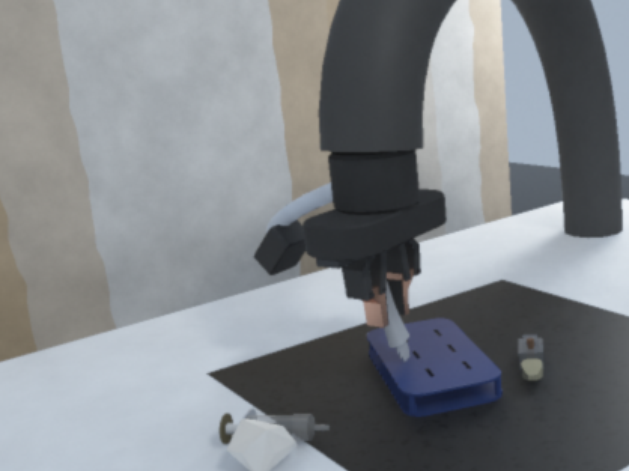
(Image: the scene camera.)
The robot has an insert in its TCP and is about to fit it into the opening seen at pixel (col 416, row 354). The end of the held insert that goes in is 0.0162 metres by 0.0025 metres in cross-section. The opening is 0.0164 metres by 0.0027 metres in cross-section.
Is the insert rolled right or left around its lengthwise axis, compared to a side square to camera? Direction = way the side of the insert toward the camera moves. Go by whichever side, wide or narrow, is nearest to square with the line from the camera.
left
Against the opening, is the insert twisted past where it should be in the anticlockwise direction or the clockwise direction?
clockwise
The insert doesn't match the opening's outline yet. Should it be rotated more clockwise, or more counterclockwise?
It should be rotated more counterclockwise.
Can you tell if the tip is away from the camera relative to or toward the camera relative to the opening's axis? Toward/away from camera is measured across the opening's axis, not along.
toward
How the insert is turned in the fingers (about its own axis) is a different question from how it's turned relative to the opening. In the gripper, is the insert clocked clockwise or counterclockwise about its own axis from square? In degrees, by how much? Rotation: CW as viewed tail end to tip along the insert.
Hard to tell from this view: somewhere between 2 degrees clockwise and 33 degrees counterclockwise. I'd look again from closer, or from another side.
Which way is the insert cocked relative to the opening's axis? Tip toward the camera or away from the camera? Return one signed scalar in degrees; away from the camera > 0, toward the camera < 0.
-3
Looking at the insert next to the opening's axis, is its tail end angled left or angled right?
left
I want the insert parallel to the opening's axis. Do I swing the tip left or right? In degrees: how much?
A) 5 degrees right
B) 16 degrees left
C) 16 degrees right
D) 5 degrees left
B
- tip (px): (407, 358)
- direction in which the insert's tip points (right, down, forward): [0.34, 0.91, 0.24]
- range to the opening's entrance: 68.3 cm
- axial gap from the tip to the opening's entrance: 1.4 mm
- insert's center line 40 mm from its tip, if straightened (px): (402, 311)
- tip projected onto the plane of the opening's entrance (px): (407, 360)
